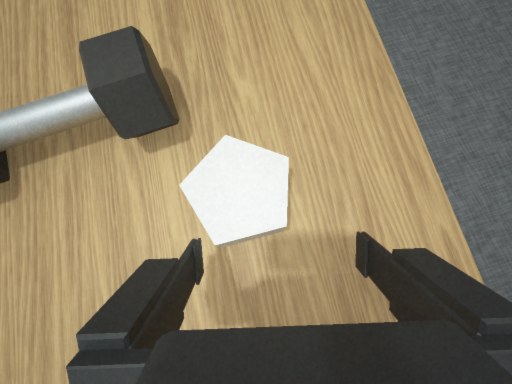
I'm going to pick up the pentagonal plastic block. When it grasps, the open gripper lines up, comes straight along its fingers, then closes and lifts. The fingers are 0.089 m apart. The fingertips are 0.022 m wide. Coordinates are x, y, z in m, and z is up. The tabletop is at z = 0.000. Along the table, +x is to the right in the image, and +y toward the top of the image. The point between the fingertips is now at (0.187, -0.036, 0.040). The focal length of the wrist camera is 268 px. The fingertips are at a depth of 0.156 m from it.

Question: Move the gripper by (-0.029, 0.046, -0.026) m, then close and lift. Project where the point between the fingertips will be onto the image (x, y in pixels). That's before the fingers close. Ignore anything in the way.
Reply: (235, 187)

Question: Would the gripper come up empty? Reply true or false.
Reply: false
